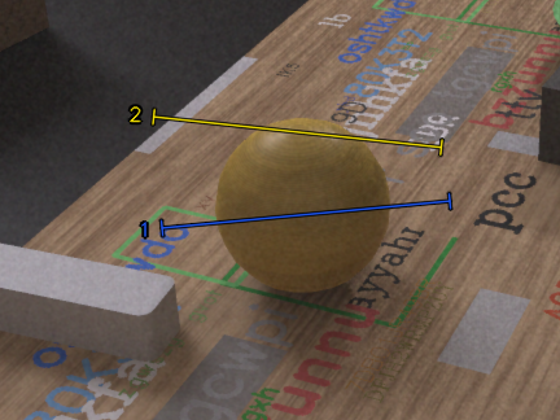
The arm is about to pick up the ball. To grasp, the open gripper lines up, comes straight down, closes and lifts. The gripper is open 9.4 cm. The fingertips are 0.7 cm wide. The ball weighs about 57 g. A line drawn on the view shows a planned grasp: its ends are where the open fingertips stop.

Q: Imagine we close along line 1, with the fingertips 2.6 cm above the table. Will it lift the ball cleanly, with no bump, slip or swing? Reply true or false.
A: true
